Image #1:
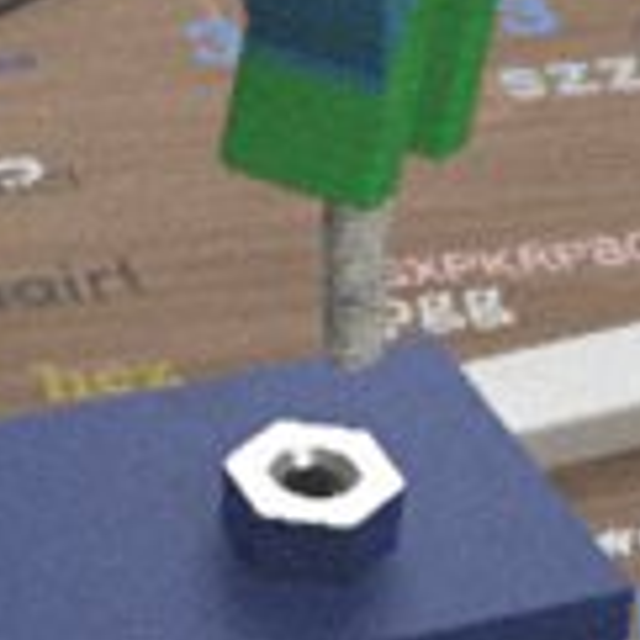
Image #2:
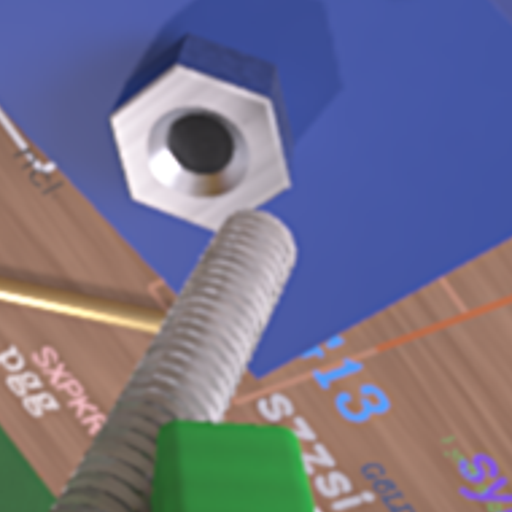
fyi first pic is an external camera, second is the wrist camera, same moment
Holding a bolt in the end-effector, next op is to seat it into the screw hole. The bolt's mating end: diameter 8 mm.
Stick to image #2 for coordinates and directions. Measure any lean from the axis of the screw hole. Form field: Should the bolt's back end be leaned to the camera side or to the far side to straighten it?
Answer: The back end should be leaned 2° to the camera side.

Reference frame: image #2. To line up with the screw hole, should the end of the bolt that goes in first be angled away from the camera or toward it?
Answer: away

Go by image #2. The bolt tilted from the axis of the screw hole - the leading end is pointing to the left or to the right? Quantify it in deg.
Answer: Right, 12 deg
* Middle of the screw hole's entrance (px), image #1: [314, 472]
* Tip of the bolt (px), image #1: [352, 348]
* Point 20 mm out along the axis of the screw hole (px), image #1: [327, 338]
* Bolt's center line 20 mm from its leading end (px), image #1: [354, 230]
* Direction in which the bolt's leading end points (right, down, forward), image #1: [0.04, 0.65, 0.76]
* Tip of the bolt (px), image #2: [258, 241]
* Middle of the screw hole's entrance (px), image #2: [197, 152]
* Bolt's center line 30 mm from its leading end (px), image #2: [140, 465]
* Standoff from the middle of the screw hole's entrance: 13.7 mm
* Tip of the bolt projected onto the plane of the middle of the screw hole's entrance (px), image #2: [268, 168]
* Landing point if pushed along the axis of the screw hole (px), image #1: [343, 439]

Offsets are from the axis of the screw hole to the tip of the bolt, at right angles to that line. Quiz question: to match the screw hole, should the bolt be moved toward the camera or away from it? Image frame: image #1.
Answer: Toward it
